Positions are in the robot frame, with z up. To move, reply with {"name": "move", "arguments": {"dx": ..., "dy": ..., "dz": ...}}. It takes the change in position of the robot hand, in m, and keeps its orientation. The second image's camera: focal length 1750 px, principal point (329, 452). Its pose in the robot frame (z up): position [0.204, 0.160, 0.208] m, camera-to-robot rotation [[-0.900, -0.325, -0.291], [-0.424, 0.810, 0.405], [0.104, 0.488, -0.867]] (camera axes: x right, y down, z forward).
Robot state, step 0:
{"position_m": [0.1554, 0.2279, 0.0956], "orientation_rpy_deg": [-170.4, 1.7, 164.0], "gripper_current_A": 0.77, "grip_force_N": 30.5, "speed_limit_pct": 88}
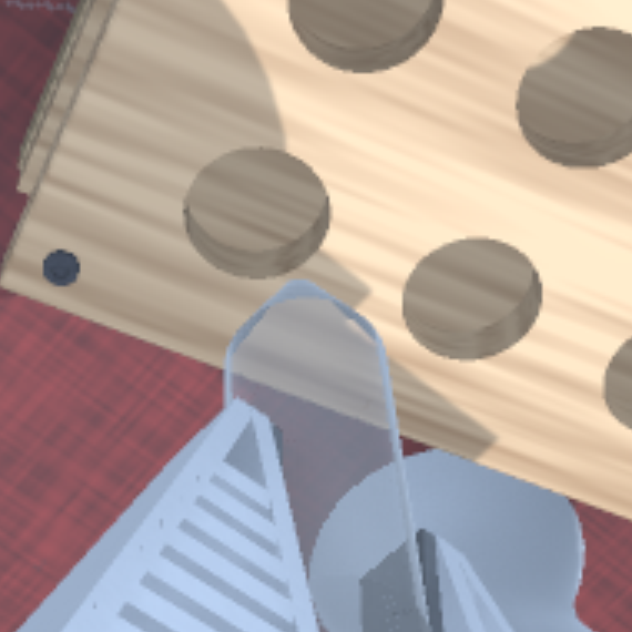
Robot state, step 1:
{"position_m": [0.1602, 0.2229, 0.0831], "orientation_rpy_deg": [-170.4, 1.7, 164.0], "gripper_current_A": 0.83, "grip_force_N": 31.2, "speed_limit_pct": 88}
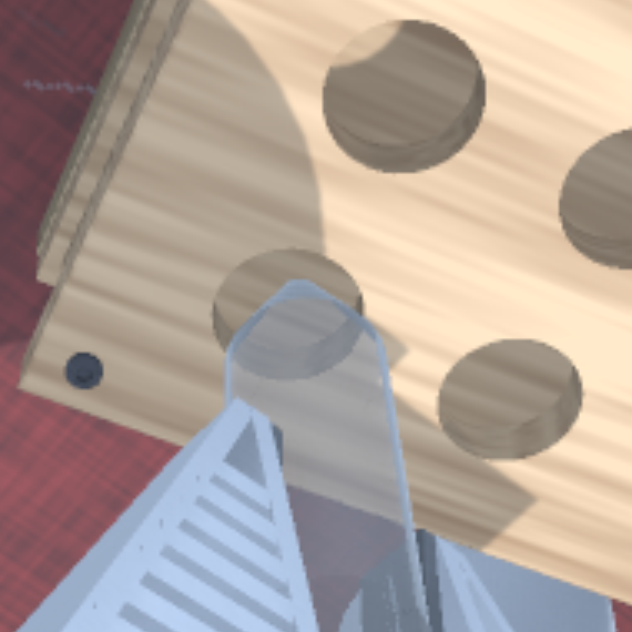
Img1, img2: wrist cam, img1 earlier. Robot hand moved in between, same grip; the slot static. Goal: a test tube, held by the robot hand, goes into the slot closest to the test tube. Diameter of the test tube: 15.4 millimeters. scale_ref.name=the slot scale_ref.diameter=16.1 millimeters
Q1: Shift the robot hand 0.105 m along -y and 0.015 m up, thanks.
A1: {"name": "move", "arguments": {"dx": 0.0000, "dy": -0.1050, "dz": 0.0150}}

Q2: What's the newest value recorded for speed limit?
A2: 88%
